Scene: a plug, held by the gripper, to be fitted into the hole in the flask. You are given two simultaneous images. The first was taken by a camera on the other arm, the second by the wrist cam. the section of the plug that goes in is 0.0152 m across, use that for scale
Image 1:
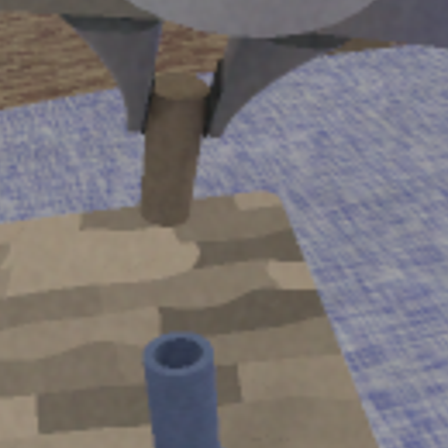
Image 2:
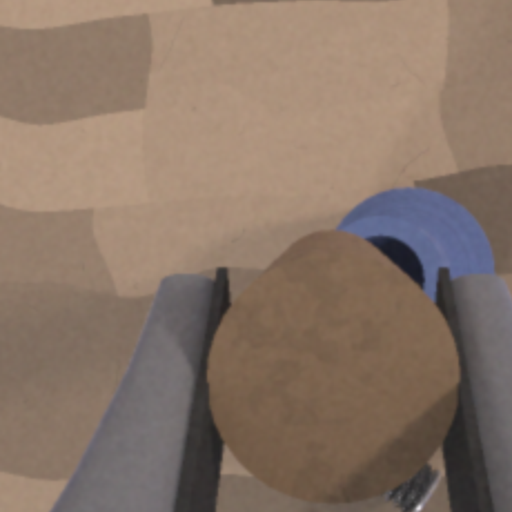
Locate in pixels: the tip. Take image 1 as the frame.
[164, 212]
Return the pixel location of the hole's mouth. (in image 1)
[177, 353]
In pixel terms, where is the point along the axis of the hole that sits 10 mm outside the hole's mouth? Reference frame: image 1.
[175, 327]
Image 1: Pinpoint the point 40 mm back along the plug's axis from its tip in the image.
[179, 89]
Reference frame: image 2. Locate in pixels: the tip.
[331, 292]
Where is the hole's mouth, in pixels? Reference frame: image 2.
[380, 279]
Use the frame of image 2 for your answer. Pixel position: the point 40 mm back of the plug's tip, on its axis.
[333, 375]
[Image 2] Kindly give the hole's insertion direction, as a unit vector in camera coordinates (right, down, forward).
[0.17, 0.04, 0.99]
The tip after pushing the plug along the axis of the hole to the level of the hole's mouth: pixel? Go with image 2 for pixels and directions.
[380, 279]
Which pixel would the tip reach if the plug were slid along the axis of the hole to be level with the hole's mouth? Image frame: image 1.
[177, 353]
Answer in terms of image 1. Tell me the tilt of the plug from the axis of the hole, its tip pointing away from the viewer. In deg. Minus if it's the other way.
5.3
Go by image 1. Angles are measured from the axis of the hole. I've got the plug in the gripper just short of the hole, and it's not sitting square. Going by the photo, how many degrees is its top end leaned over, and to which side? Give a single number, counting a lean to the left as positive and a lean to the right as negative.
-9.9°
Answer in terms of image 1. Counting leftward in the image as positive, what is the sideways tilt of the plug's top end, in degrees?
-9.9°
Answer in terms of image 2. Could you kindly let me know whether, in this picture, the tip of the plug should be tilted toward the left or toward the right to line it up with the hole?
The tip should be tilted toward the right.
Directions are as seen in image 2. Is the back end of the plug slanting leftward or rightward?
It slants rightward.
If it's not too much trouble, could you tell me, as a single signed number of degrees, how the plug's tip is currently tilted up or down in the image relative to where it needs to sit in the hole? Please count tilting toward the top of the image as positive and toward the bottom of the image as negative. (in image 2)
+5.3°
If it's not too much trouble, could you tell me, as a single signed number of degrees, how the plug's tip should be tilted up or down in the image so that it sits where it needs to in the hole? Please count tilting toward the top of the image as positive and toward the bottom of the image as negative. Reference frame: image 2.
-5.3°
